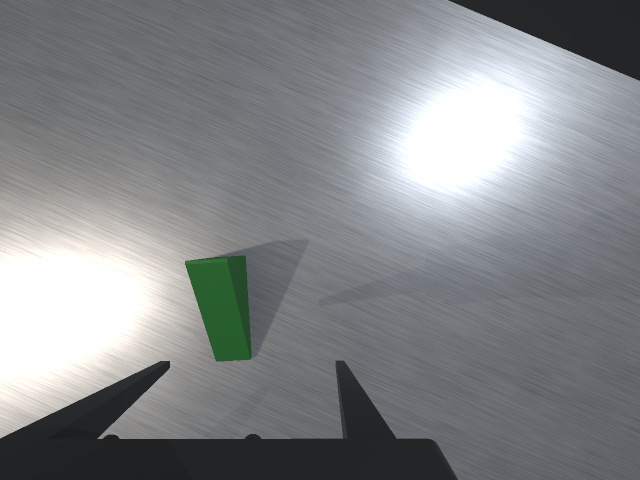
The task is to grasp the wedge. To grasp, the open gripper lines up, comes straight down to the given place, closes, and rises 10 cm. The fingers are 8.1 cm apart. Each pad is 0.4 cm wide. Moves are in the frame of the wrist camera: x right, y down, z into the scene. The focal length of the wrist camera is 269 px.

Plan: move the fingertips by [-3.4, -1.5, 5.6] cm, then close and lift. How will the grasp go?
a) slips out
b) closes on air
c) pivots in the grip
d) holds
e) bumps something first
d
